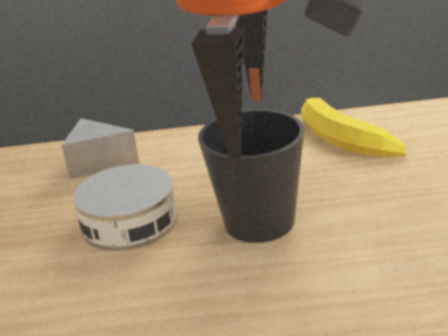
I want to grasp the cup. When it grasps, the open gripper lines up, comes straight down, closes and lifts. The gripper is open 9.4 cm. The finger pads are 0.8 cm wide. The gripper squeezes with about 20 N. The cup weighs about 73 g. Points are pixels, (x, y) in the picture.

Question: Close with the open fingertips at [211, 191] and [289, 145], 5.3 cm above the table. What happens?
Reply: It's held firmly, and lifts cleanly.
